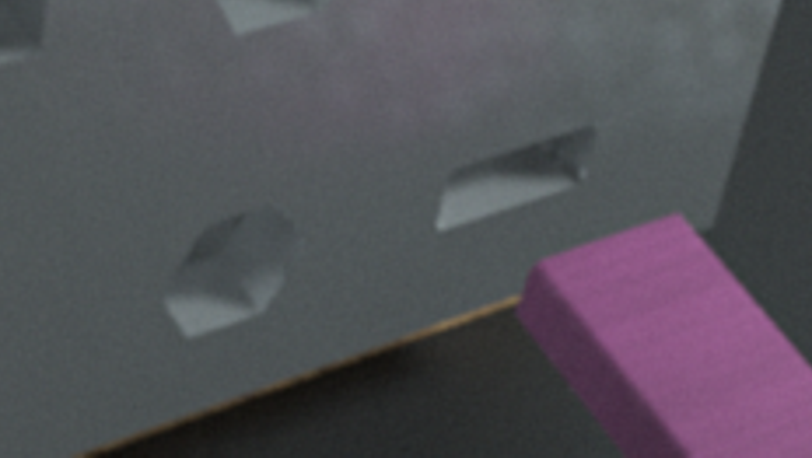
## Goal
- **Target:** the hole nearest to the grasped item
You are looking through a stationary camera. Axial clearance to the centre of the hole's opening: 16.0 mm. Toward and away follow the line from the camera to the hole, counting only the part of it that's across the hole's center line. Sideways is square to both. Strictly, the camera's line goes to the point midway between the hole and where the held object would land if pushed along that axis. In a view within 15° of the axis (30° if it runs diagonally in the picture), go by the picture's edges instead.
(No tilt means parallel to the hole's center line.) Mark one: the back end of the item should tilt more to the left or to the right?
right

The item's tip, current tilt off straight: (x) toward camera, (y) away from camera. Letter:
x

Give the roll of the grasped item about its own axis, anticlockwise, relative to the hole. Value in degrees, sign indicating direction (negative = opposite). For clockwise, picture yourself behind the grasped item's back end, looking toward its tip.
0
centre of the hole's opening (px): (518, 176)
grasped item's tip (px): (598, 264)
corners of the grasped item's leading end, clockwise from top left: (531, 264), (683, 211), (663, 265), (512, 319)
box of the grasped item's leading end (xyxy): [512, 211, 683, 319]
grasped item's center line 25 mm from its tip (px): (730, 427)
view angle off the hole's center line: 57°
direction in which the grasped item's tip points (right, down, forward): [-0.49, -0.56, 0.67]
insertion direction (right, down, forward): [-0.51, -0.49, 0.70]
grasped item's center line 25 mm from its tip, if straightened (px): (737, 414)
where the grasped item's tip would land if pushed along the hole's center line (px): (518, 177)
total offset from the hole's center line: 0.1 mm
